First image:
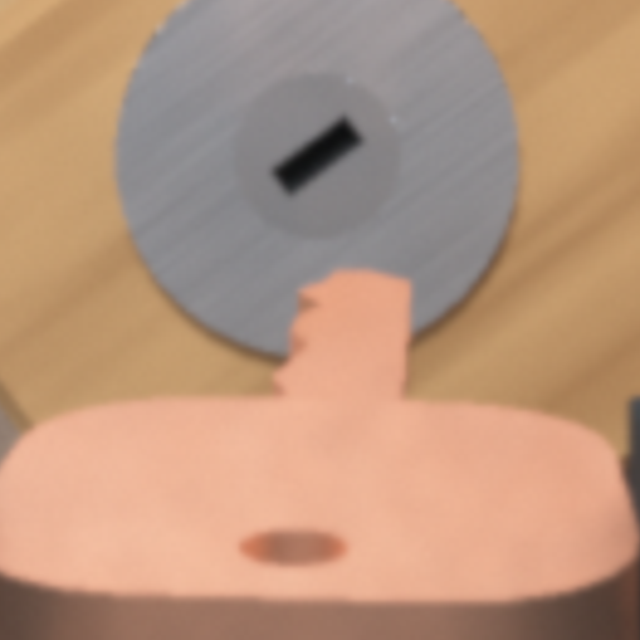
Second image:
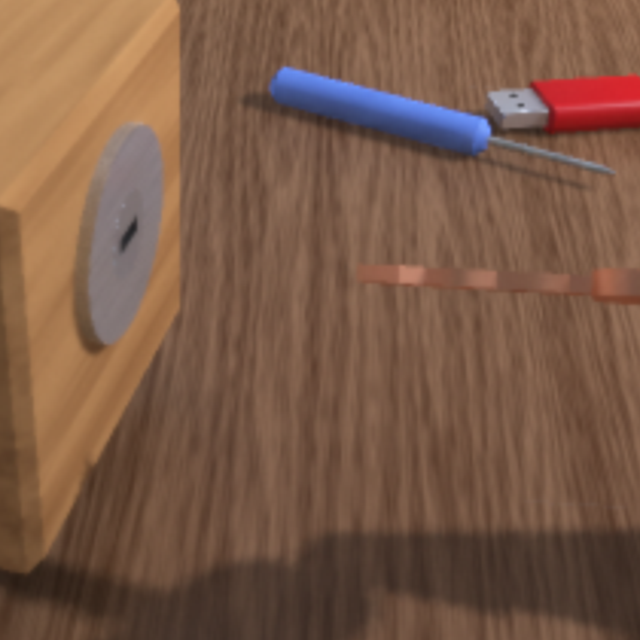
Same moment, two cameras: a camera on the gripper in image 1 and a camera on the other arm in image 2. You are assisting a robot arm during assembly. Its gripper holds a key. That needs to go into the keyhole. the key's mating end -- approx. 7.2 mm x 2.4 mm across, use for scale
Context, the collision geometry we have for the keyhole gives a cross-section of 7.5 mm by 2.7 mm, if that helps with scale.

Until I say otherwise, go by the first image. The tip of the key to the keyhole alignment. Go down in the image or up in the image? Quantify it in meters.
0.0002 m down
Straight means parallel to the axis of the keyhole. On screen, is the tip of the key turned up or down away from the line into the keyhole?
down
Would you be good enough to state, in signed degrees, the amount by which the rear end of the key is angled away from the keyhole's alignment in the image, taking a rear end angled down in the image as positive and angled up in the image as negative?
-6°
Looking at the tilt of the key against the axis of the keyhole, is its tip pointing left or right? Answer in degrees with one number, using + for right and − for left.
4
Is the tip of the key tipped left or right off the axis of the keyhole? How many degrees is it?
4° right
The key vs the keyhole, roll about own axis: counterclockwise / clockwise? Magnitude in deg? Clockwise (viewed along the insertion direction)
37° clockwise
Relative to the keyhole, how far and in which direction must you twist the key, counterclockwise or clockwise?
Twist it 37° counterclockwise.
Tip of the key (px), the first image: (352, 290)
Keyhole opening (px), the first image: (317, 155)
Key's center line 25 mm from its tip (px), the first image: (332, 395)
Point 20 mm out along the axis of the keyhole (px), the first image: (321, 230)
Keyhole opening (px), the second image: (128, 234)
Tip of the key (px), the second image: (358, 273)
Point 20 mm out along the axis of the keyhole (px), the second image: (263, 257)
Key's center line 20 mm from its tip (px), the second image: (500, 280)
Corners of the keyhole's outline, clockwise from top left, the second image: (137, 213), (137, 229), (120, 256), (119, 240)
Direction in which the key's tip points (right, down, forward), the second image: [-0.97, -0.05, 0.23]
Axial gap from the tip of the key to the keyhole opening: 0.0335 m
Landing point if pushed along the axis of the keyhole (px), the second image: (132, 234)
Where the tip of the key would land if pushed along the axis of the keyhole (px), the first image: (338, 153)
